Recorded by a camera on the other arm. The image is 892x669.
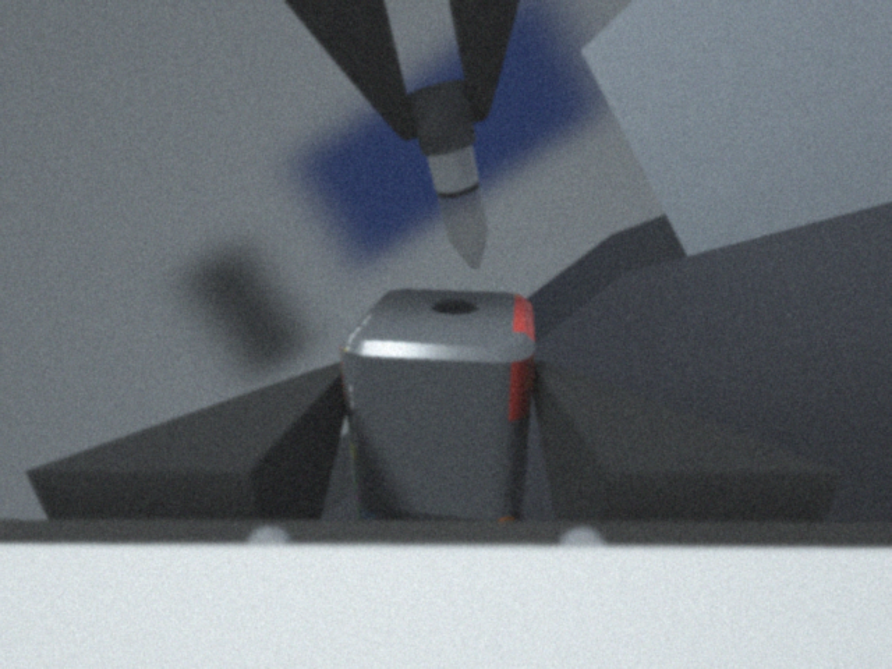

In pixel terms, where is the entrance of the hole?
x=455, y=306
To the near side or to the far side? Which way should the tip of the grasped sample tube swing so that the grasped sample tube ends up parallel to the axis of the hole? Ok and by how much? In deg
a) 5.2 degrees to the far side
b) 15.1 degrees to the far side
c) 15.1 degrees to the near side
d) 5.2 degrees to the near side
c
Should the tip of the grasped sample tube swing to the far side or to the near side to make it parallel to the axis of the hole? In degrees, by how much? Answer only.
15.1 degrees to the near side
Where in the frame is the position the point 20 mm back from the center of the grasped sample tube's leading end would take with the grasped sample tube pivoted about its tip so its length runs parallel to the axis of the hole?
x=476, y=178
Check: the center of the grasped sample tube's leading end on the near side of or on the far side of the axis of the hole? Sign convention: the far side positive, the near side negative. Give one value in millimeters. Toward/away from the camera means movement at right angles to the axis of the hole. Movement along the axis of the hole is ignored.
3.3
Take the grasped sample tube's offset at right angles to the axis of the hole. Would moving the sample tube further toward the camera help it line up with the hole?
Yes
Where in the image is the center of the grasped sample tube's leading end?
x=475, y=267
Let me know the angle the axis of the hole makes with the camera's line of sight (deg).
72.0
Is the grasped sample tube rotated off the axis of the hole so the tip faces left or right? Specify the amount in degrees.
12.2 degrees right
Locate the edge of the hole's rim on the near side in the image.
x=455, y=314
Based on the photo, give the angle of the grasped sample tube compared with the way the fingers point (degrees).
0.0
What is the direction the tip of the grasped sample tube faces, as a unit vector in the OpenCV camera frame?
[0.23, 0.79, 0.57]
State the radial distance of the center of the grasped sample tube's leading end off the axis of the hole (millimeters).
5.6
